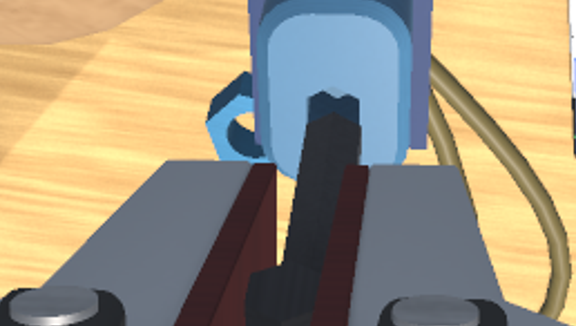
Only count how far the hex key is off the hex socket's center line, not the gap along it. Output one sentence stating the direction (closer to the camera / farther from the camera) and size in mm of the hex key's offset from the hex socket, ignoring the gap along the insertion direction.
The hex key is 3.2 mm closer to the camera.

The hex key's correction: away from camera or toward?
Away from the camera.

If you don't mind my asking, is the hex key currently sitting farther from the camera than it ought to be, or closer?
closer
